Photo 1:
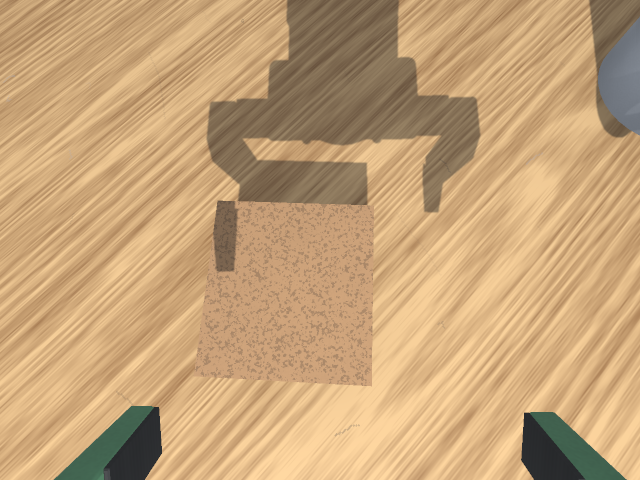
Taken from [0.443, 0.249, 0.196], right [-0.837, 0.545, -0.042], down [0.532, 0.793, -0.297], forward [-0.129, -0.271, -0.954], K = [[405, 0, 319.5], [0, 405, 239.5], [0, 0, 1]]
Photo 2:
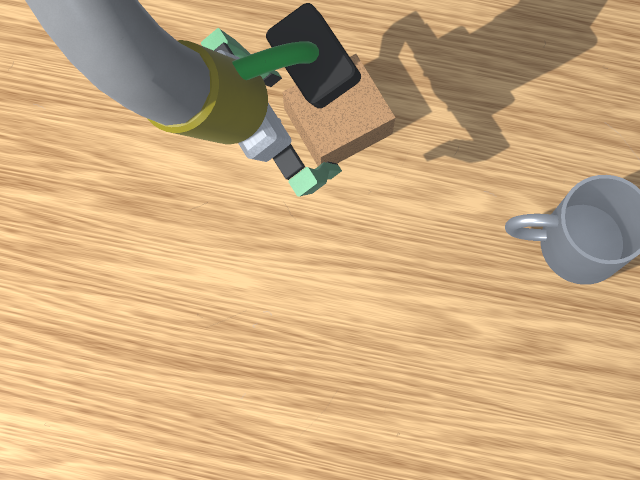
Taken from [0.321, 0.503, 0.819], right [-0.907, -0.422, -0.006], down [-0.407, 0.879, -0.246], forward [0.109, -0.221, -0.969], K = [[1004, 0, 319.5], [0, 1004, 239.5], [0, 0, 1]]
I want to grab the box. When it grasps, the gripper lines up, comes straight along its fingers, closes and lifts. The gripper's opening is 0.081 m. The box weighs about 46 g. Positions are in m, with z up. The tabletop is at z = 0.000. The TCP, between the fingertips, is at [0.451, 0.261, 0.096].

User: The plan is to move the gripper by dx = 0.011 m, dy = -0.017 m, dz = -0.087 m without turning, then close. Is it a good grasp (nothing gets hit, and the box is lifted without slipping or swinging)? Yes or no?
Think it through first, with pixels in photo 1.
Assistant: Open fingertips: [203, 381] and [388, 383]
Their height above the table: 0.009 m
Way in: clear.
The fingers overlap it by 0.012 m from their tips.
Width at the pads: 0.065 m
Once gripped, the pads press on it head-on.
Weight: about 46 g
Center of mass: [293, 294]
The pads can hold that.
Answer: Yes

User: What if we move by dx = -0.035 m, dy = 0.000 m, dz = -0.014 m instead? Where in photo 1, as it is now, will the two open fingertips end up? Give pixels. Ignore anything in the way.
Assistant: [295, 346] and [601, 349]
